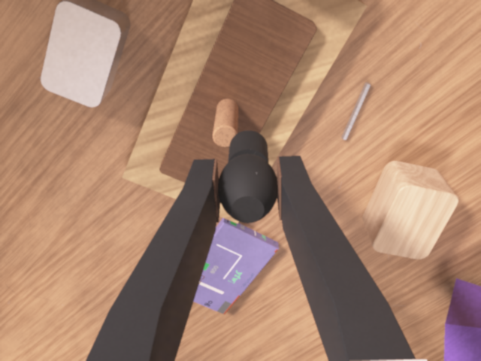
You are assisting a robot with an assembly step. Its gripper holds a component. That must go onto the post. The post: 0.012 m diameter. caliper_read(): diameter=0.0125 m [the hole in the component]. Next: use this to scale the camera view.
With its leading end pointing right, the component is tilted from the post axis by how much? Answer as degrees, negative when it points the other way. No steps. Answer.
1

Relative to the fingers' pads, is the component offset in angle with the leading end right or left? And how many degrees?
1° right

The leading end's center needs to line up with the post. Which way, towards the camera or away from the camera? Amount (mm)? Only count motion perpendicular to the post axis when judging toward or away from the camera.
4.9 mm towards

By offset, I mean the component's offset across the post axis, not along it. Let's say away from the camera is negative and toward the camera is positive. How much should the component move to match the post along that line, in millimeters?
+4.9 mm

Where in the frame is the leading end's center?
(248,147)

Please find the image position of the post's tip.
(224,137)

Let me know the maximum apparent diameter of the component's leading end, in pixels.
38

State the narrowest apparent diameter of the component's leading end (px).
34

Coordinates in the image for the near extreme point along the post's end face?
(225,127)

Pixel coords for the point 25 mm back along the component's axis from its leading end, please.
(248,173)

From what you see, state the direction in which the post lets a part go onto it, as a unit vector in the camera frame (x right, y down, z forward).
[0.01, -0.51, 0.86]

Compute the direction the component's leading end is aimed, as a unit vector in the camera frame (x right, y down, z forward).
[0.02, -0.51, 0.86]

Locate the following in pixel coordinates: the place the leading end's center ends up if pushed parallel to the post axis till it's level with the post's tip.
(248,147)
